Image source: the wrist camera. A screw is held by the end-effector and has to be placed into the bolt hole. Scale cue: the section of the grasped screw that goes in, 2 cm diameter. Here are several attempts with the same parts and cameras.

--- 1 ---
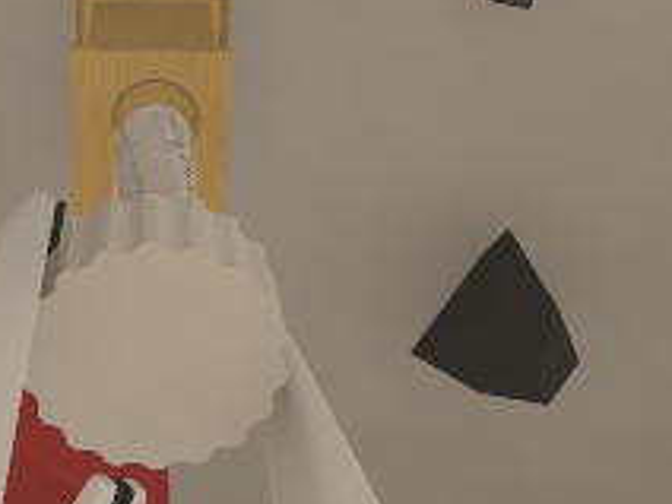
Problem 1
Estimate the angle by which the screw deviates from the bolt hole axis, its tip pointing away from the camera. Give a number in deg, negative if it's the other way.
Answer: 0
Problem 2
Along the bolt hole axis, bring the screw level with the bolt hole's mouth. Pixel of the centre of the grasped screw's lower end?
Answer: (155, 120)

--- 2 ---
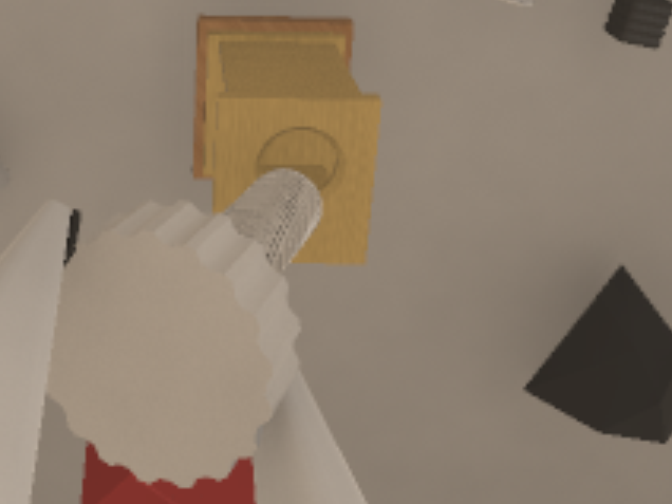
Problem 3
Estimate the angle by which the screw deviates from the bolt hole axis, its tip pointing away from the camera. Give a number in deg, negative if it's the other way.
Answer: 17
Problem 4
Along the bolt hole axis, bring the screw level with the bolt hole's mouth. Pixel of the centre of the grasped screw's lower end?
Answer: (282, 181)

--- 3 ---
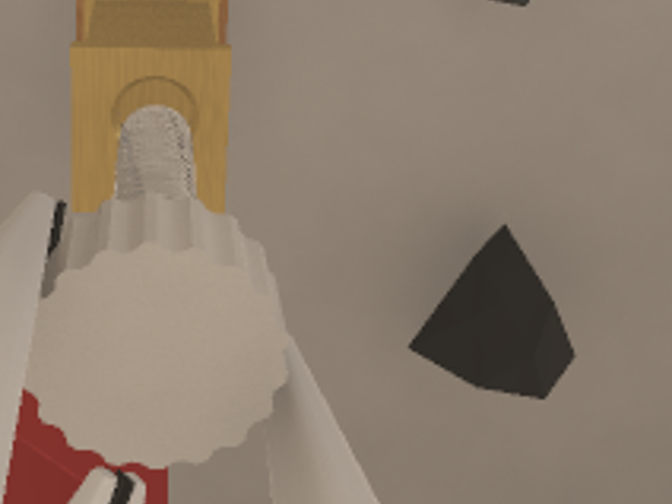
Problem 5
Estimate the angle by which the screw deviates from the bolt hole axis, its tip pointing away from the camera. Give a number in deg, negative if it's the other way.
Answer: 0
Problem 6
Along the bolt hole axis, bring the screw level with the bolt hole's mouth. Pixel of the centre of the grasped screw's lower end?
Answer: (155, 116)
